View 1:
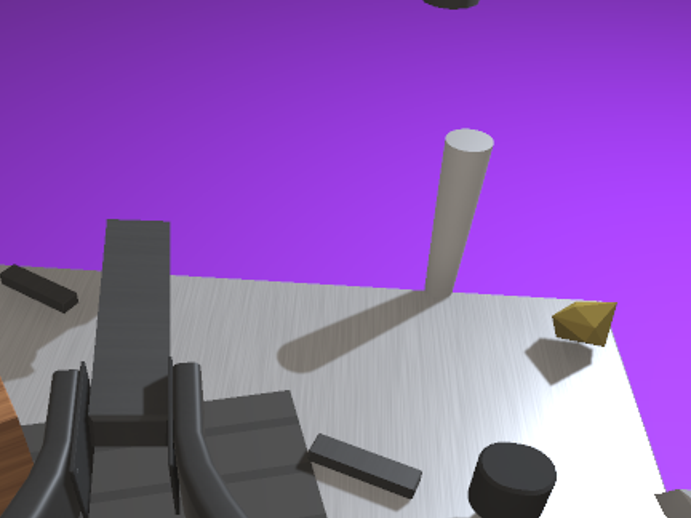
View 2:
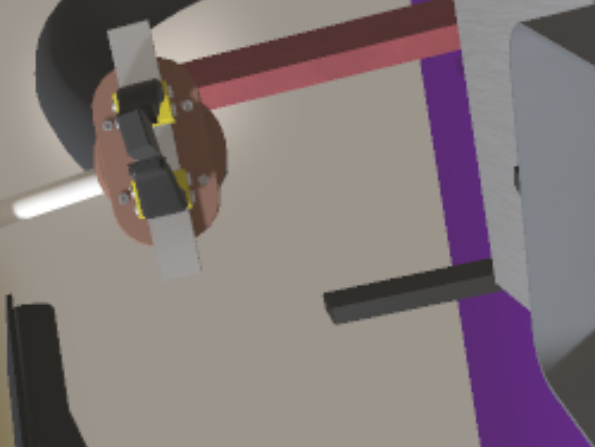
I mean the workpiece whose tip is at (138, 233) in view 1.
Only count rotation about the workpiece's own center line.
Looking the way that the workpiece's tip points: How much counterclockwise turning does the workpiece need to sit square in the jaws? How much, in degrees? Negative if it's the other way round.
6
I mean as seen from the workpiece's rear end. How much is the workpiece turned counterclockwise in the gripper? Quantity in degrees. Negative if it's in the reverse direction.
-6
